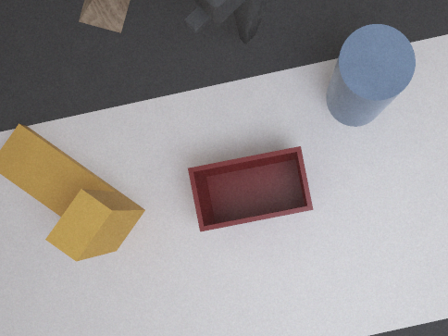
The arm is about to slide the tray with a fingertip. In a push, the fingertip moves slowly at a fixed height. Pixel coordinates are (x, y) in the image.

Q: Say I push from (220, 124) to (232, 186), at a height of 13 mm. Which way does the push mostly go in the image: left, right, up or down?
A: down

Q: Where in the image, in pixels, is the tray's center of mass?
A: (253, 190)

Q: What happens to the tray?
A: It slides, and turns counterclockwise by about 30° (seen from above).
